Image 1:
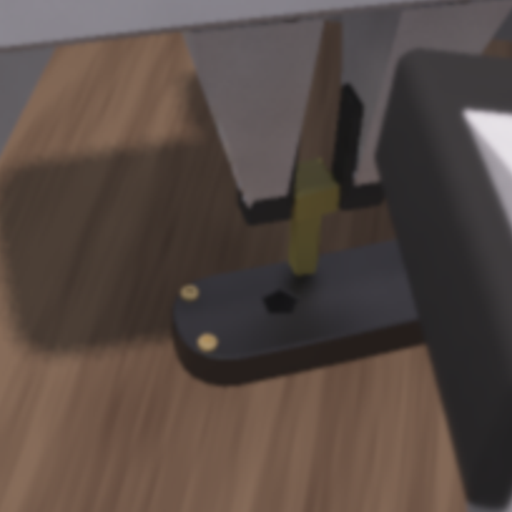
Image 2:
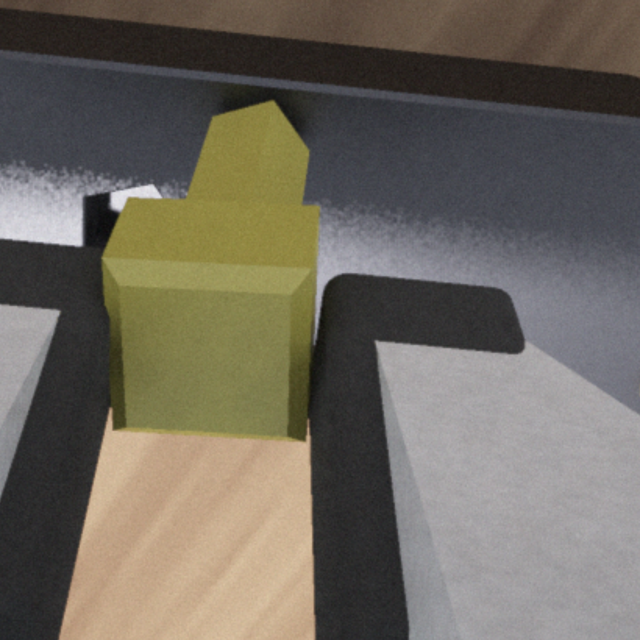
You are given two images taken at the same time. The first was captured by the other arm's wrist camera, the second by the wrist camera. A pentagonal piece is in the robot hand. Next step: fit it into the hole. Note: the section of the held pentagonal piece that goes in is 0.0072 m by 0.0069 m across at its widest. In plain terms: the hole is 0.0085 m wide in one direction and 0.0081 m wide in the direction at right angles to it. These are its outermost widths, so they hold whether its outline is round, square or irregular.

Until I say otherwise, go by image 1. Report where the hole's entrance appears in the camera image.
(280, 302)
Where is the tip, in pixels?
(303, 264)
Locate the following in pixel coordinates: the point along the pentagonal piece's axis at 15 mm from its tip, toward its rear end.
(306, 219)
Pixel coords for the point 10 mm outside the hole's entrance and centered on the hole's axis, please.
(282, 271)
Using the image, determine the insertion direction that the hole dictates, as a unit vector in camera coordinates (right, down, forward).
[0.03, 0.80, 0.60]
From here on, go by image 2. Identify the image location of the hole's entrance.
(132, 235)
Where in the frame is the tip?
(256, 148)
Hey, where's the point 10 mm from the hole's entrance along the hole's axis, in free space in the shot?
(112, 297)
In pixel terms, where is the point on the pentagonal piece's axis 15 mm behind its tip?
(234, 242)
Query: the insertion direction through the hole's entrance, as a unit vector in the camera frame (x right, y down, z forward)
[0.05, -0.53, 0.85]
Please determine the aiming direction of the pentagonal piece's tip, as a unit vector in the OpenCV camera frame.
[0.08, -0.53, 0.84]
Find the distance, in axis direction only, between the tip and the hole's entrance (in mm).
1.8
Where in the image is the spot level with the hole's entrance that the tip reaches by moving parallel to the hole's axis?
(257, 139)
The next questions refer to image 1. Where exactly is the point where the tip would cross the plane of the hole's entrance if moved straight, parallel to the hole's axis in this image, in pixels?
(303, 270)
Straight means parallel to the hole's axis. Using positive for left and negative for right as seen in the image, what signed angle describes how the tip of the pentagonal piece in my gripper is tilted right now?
-2°
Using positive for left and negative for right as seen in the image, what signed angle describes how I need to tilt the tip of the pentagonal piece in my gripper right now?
2°
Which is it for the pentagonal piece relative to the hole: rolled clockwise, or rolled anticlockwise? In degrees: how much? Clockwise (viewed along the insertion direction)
4 degrees anticlockwise
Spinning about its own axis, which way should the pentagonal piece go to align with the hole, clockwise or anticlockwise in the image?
It should go clockwise.
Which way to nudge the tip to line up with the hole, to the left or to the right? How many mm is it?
4.9 mm left
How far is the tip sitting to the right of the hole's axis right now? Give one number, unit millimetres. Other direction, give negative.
4.9
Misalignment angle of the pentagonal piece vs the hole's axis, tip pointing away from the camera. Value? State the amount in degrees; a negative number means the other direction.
1
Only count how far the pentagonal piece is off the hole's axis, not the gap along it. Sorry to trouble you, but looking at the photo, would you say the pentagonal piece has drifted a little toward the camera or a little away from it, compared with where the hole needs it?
away
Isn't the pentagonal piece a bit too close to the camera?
No
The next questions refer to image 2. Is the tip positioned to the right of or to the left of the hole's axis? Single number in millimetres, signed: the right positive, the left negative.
7.3
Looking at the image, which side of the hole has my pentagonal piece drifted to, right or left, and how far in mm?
Right, 7.3 mm
